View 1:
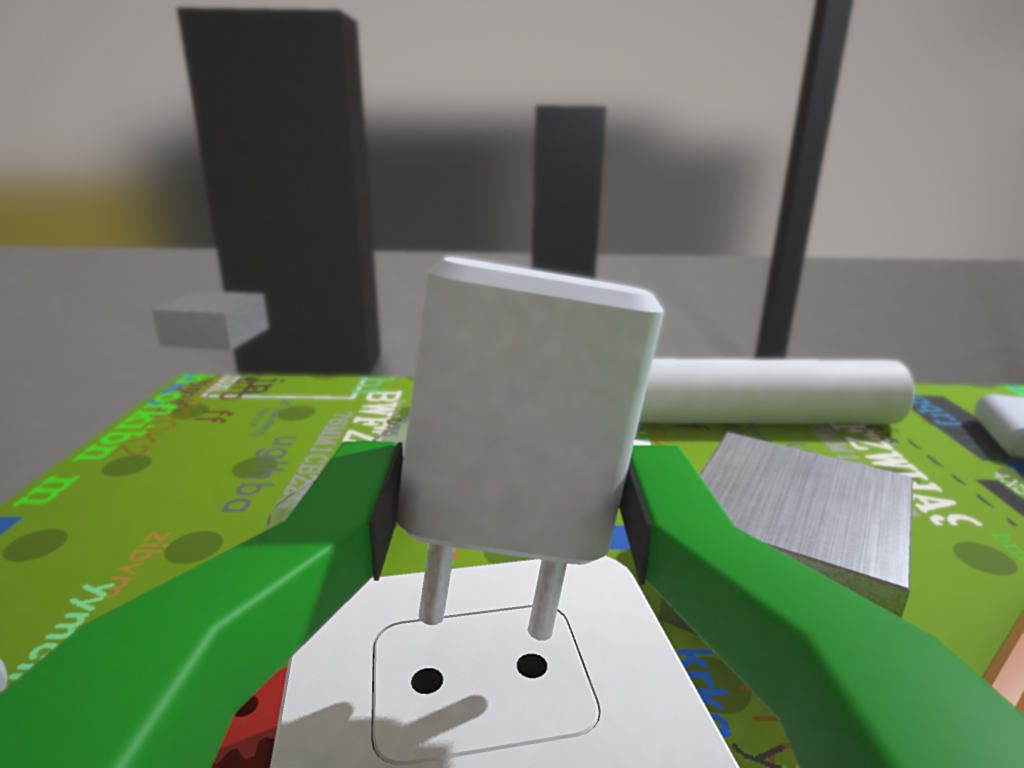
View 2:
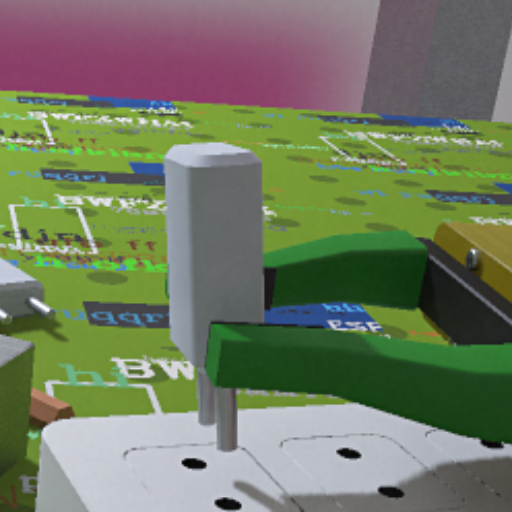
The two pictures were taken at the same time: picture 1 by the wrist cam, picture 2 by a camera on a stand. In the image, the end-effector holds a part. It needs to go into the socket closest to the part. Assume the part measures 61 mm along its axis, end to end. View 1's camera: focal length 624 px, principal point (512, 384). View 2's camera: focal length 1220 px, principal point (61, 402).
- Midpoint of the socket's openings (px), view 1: (480, 673)
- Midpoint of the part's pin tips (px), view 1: (485, 626)
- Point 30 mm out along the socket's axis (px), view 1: (479, 534)
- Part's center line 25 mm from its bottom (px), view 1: (508, 495)
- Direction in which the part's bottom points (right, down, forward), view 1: [-0.16, 0.95, 0.26]
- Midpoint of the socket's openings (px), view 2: (210, 483)
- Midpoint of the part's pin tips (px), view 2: (217, 436)
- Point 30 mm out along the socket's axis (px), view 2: (229, 355)
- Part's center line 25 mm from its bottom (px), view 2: (214, 322)
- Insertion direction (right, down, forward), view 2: [-0.08, 0.91, 0.40]
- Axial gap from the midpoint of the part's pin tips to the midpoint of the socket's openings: 1.10 cm
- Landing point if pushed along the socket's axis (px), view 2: (210, 481)
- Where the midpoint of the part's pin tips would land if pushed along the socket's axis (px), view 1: (485, 674)
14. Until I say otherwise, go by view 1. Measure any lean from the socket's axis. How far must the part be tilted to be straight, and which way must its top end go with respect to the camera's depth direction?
7 degrees, top end toward the camera
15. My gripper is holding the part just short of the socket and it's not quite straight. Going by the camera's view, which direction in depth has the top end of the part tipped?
Away from the camera
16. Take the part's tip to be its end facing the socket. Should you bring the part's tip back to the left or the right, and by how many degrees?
The right, 9°
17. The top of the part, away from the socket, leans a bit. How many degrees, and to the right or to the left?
9° to the right
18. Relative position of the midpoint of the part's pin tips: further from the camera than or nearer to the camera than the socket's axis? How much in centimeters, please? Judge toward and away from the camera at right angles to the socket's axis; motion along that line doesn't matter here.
0.03 cm nearer
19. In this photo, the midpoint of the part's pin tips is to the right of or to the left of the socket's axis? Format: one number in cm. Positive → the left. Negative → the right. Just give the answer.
-0.09
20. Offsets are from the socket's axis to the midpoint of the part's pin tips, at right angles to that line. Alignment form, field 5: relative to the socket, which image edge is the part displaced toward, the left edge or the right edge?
Right edge
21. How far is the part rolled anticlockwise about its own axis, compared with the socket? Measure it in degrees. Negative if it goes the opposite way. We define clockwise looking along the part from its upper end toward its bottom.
-11
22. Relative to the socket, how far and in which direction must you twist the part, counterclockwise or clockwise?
Twist it 11° counterclockwise.
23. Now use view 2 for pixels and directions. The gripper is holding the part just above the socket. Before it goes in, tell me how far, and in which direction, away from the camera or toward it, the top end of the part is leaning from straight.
7 degrees, away from the camera
